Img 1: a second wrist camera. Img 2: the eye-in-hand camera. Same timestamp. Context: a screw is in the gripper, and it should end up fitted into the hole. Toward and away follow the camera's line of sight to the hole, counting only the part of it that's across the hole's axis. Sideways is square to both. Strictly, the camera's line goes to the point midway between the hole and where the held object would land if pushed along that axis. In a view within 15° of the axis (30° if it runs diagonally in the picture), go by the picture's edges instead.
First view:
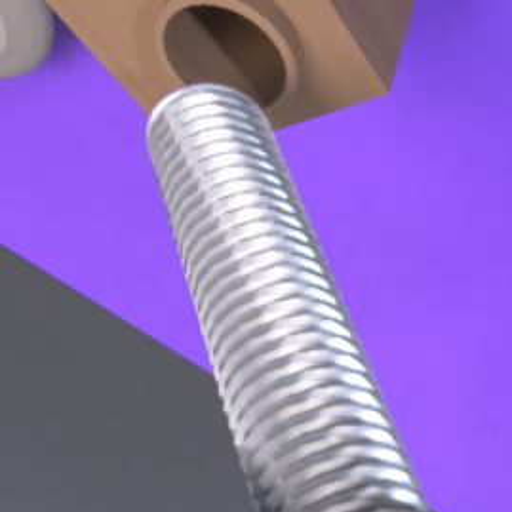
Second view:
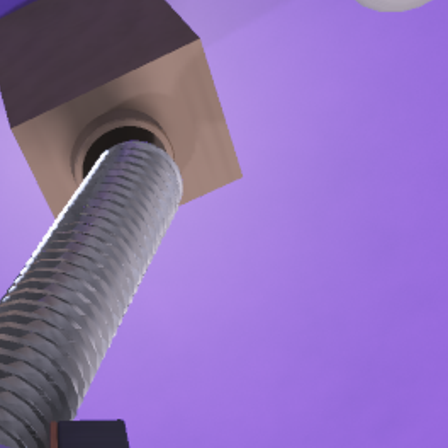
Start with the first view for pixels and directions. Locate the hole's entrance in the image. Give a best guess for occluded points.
(225, 60)

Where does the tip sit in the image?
(209, 134)

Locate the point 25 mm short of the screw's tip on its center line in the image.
(243, 230)

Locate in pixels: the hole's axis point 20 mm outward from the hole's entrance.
(191, 136)

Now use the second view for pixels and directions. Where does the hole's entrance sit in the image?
(125, 168)

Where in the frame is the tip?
(139, 182)

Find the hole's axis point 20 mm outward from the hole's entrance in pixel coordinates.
(145, 208)

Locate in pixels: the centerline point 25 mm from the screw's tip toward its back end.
(105, 239)

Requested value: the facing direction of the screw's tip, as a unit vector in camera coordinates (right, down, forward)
[0.30, -0.60, 0.74]

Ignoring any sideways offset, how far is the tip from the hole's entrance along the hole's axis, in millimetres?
14.9 mm

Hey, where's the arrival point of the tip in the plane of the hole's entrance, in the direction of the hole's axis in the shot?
(124, 154)

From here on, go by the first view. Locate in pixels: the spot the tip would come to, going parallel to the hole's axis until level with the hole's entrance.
(233, 78)

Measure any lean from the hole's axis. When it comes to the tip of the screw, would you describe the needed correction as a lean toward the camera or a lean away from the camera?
Toward

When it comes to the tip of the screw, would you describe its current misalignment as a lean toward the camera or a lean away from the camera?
Away

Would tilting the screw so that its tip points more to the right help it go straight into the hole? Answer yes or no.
yes

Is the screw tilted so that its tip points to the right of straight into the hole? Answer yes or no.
no

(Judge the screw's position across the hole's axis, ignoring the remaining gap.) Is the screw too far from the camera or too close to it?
Too far from the camera, by 2.8 mm.
